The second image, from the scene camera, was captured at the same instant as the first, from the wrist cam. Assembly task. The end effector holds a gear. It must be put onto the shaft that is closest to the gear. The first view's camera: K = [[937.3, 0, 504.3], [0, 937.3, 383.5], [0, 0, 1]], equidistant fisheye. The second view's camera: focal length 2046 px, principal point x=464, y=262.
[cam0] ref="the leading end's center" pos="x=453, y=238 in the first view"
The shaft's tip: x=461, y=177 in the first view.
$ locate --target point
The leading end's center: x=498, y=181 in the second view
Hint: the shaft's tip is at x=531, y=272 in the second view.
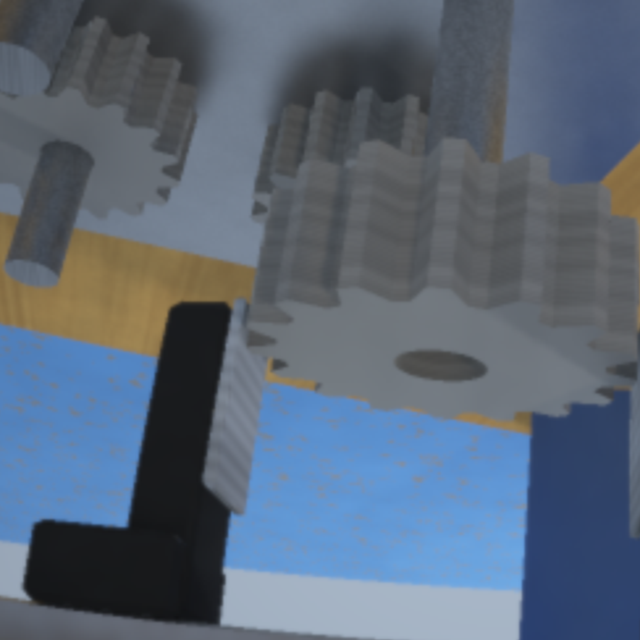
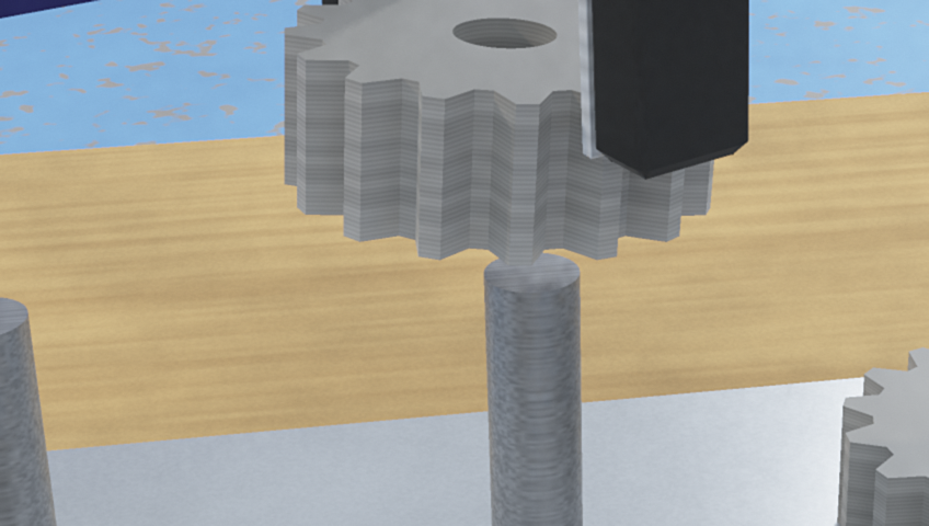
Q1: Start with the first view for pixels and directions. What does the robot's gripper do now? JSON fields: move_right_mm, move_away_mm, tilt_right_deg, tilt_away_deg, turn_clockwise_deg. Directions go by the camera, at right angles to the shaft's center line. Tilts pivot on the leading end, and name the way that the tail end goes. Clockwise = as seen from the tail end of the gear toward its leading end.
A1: {"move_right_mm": 0.3, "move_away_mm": 4.4, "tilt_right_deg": 0, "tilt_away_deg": -4, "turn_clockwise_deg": 0}
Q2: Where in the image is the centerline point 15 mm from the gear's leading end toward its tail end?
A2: x=443, y=338
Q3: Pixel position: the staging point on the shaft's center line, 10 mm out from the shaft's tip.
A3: x=455, y=233
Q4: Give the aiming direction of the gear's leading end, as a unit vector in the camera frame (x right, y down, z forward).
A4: [0.07, -0.95, 0.30]
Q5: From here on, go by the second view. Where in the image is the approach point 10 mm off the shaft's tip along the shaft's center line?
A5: x=530, y=199
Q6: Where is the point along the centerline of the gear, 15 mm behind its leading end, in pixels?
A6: x=503, y=64
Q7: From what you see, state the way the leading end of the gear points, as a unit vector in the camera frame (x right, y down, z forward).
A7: [-0.03, 0.92, 0.39]
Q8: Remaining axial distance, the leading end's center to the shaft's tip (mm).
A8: 13.5 mm
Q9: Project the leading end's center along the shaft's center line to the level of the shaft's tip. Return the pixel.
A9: x=501, y=280
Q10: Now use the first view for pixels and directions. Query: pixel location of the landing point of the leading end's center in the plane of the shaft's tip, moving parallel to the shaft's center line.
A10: x=460, y=160
